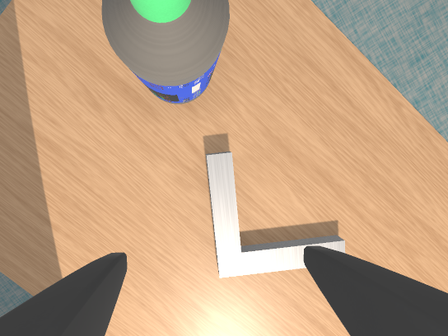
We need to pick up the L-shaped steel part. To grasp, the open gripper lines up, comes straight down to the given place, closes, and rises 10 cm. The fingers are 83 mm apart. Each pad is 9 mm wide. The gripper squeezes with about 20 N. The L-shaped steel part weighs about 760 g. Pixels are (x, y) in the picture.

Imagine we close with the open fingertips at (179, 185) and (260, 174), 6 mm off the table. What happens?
It swings in the fingers, since they grip too far from its center of mass.
